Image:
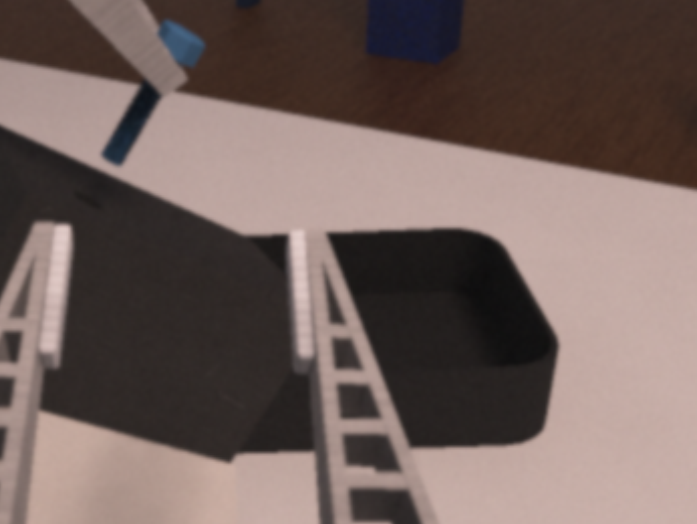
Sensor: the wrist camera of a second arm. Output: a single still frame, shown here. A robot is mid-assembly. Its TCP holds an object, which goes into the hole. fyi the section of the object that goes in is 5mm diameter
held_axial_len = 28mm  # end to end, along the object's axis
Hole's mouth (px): (87, 200)
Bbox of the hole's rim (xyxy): [73, 191, 102, 208]
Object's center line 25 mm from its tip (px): (176, 46)
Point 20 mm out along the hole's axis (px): (138, 110)
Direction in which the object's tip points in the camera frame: [-0.51, 0.80, 0.31]
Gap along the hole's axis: 9 mm
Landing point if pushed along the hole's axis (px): (88, 199)
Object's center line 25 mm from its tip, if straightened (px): (175, 44)
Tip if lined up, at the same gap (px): (110, 160)

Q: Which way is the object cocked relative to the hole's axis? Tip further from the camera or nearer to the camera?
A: Further
